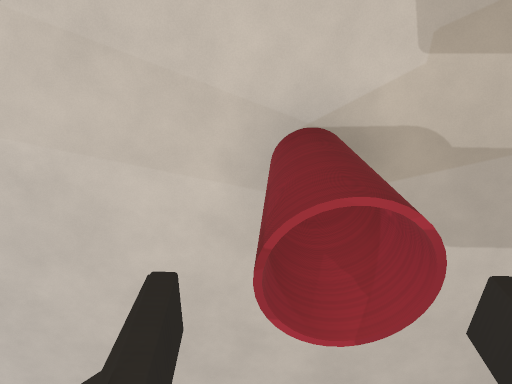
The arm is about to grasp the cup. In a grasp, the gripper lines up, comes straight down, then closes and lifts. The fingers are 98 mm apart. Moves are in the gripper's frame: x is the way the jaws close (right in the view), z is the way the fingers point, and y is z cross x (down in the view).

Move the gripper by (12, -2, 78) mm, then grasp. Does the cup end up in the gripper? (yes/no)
yes
